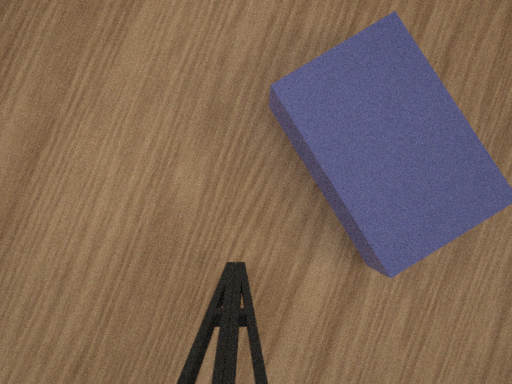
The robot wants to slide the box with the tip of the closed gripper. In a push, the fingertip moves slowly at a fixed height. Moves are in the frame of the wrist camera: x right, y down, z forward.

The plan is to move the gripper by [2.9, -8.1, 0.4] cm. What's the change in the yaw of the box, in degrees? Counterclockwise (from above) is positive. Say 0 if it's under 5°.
-20
